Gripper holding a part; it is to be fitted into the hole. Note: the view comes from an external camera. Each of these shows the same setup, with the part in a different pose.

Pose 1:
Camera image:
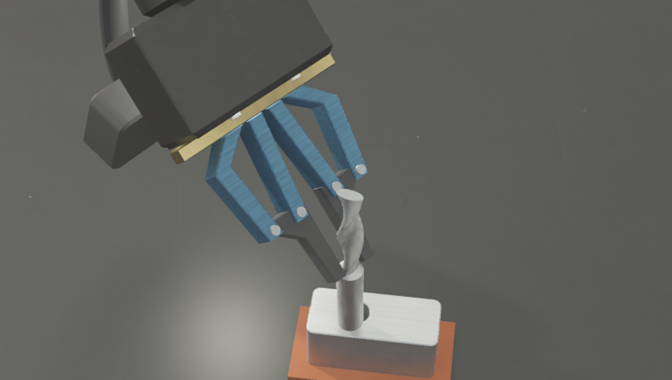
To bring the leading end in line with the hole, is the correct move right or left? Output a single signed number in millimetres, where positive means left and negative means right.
-2.9
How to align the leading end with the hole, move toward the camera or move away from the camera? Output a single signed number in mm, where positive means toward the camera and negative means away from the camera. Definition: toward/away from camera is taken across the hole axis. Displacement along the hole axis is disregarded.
-8.6
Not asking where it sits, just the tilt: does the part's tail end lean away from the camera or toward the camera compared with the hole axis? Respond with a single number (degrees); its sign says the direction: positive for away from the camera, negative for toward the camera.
0
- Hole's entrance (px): (356, 311)

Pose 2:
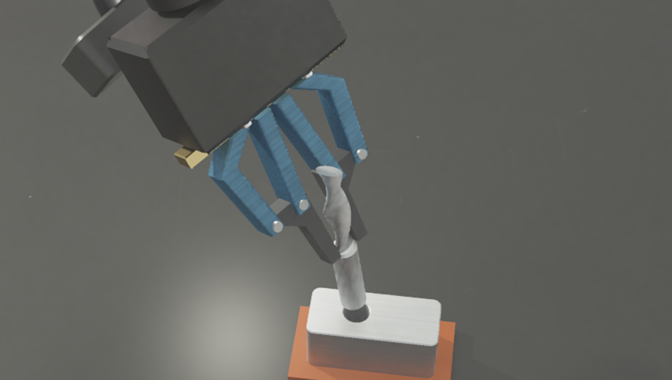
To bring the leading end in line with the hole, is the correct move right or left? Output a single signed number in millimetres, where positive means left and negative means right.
-1.5
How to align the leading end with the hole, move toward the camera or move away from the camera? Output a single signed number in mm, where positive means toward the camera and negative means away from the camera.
-0.4
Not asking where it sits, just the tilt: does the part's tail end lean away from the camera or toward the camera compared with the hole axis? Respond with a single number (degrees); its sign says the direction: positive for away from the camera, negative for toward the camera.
1
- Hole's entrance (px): (356, 311)

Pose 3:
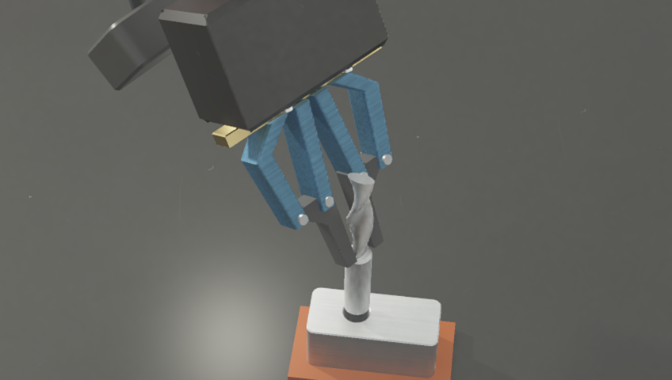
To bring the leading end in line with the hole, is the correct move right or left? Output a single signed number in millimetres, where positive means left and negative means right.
0.0
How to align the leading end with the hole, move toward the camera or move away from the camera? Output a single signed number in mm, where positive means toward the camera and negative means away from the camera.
0.0
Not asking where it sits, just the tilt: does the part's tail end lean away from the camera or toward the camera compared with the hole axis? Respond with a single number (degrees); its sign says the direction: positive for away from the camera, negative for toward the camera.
0
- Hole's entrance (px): (356, 311)

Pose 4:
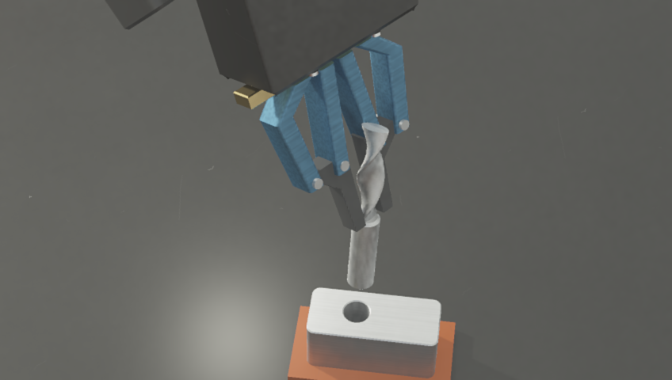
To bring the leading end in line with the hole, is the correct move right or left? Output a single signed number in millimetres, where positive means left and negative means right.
1.2
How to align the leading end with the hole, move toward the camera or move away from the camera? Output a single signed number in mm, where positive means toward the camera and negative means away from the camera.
-1.0
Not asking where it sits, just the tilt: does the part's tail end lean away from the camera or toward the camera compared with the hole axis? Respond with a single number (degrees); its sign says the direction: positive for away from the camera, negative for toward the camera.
8
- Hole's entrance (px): (356, 311)

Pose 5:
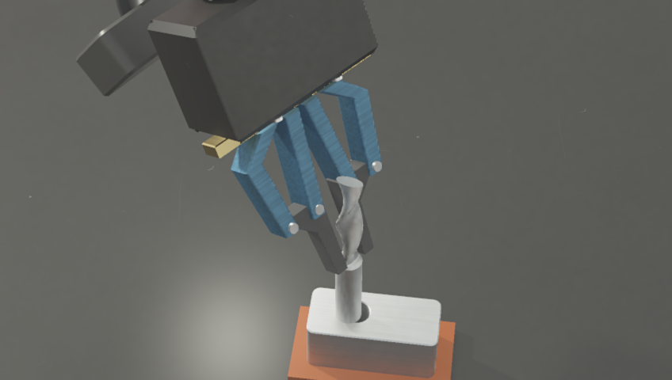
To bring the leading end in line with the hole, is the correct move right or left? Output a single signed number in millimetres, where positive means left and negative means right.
-3.9
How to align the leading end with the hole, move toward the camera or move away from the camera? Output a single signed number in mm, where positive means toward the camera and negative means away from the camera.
-3.8
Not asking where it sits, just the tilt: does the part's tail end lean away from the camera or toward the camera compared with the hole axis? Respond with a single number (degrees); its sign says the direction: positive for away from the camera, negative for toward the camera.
3
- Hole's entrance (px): (356, 311)

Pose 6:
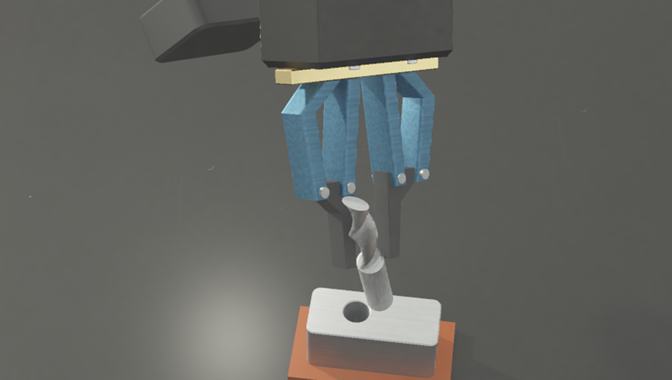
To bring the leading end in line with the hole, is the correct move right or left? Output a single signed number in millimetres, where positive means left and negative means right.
10.7
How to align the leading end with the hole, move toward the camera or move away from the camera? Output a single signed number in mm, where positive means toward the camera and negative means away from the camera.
-5.1
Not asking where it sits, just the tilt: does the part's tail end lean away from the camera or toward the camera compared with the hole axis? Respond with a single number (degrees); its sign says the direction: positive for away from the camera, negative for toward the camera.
-11
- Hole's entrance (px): (356, 311)
